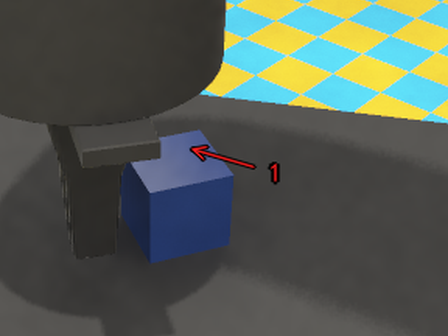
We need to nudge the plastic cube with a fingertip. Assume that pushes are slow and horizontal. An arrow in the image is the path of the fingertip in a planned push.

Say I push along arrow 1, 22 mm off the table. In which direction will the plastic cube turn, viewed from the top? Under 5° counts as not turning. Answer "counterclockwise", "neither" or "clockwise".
counterclockwise

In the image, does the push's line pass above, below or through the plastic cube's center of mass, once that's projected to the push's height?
Above it

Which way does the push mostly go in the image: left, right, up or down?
left

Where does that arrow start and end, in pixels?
From [253, 166] to [193, 149]
